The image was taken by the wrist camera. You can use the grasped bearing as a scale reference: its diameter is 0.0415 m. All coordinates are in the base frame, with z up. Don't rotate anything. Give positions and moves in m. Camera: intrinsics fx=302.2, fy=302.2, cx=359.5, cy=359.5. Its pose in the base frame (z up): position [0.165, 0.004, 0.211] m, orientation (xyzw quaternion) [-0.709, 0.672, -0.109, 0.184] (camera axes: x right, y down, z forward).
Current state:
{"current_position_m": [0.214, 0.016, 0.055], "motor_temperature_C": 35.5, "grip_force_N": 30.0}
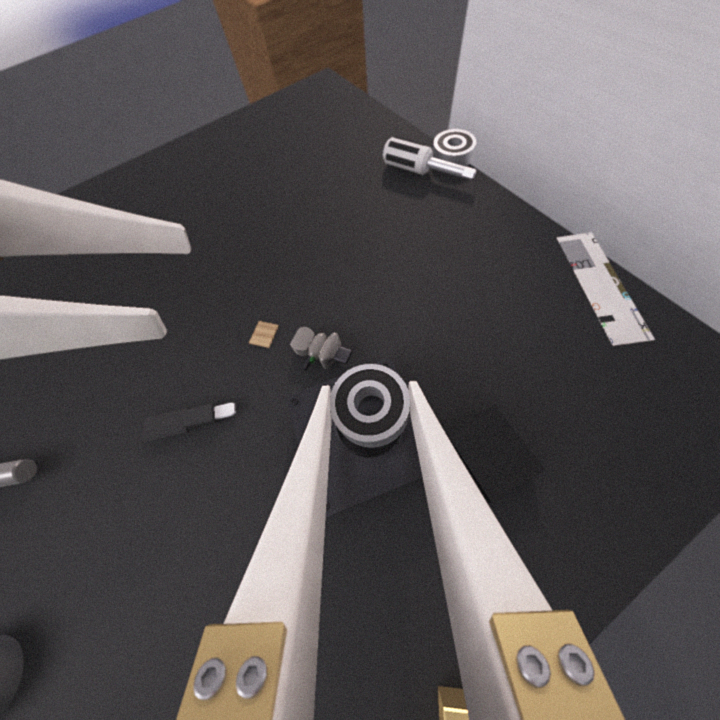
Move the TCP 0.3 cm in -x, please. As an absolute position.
[0.211, 0.016, 0.055]
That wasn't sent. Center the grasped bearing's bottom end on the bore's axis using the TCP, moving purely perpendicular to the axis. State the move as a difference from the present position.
[-0.001, 0.003, 0.000]
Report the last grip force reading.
30.0 N
